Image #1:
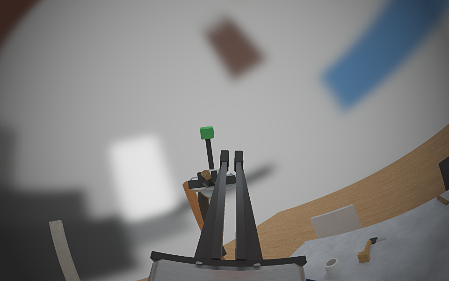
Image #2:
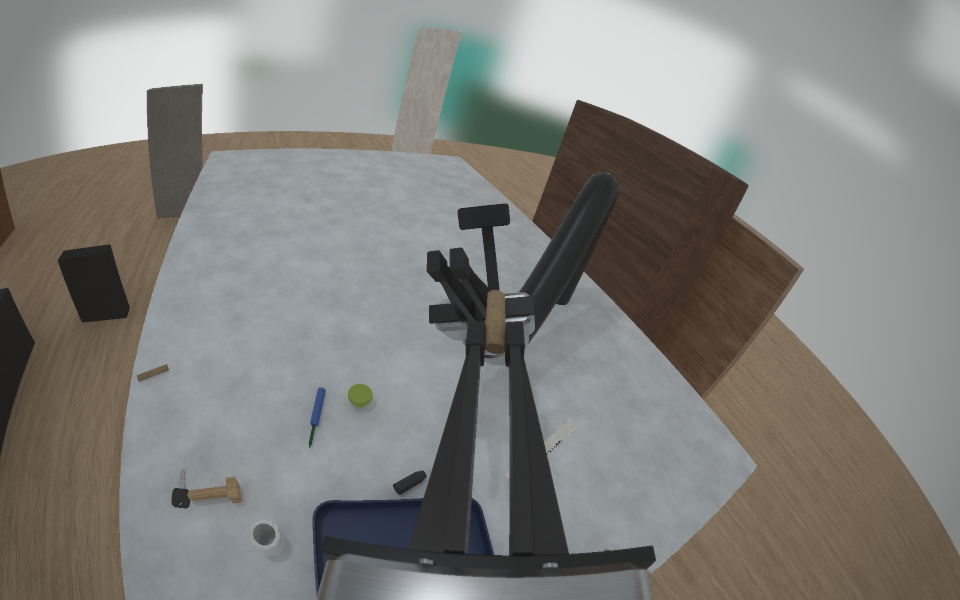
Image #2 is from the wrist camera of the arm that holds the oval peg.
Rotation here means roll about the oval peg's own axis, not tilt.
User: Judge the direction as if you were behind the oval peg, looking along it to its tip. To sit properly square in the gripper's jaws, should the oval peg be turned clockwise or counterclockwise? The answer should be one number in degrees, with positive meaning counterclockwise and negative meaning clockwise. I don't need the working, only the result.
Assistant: +16
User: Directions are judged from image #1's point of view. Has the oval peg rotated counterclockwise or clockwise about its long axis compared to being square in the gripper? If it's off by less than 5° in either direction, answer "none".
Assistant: counterclockwise
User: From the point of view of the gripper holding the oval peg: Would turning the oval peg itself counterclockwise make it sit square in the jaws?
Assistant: yes
